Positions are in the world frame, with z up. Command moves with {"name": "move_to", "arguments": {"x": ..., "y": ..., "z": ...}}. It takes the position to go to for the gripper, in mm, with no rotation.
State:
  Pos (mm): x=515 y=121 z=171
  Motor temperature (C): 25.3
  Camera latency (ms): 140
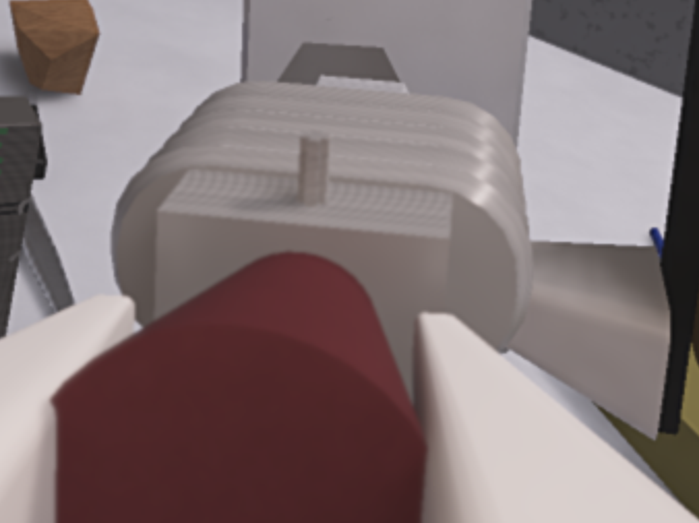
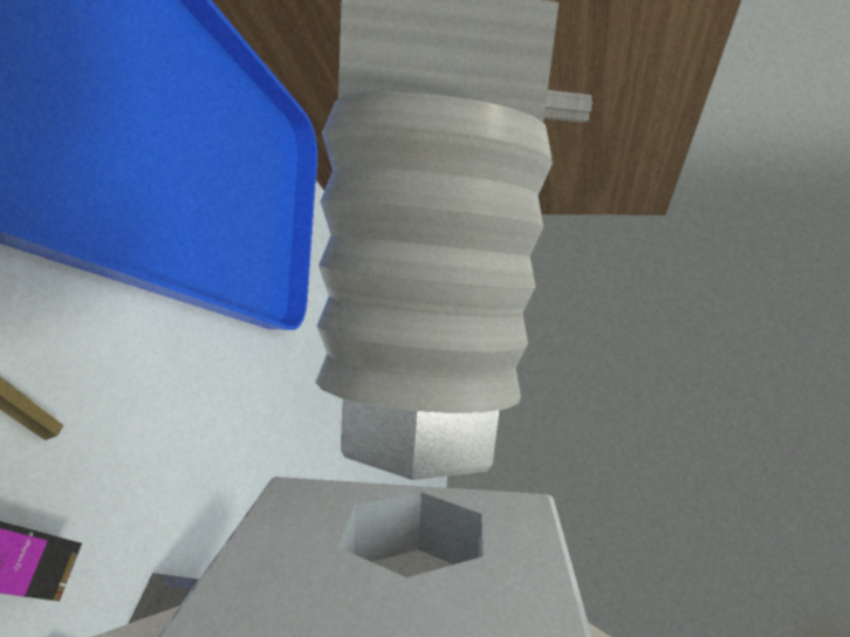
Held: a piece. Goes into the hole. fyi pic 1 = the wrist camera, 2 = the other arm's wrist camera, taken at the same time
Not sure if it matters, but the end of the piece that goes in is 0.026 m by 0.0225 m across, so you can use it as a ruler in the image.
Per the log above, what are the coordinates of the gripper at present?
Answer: x=515 y=121 z=171
